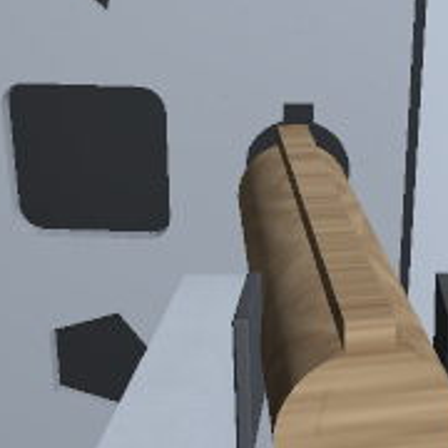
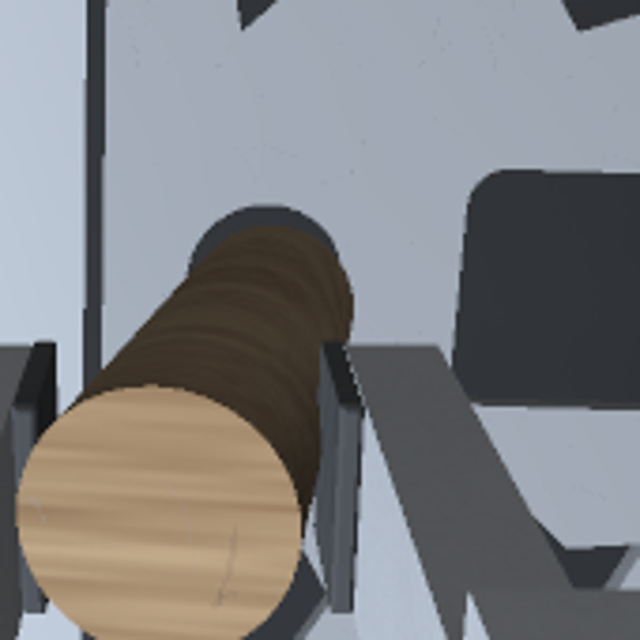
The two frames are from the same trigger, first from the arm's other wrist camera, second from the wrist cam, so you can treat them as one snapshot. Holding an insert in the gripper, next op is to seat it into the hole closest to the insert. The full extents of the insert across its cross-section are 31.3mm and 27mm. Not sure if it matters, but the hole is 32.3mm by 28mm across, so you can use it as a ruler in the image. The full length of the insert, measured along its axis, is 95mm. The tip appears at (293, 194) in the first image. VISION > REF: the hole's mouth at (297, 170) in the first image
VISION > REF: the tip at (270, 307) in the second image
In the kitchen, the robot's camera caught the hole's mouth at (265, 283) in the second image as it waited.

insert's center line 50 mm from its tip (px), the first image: (323, 287)
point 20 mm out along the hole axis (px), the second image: (272, 309)
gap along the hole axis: 0.0188 m
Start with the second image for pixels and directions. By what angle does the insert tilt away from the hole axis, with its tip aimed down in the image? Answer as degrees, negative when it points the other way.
0
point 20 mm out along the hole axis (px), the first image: (292, 196)
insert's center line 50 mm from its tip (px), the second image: (226, 392)
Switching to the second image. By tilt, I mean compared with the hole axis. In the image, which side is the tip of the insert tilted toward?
Right
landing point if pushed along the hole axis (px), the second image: (264, 283)
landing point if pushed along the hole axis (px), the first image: (298, 170)
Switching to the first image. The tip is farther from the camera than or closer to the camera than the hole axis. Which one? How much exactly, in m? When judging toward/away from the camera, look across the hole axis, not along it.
closer, 0.0001 m
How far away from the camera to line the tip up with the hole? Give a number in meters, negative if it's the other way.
+0.0001
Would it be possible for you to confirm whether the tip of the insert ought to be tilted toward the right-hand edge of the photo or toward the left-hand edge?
It ought to be tilted toward the right-hand edge.
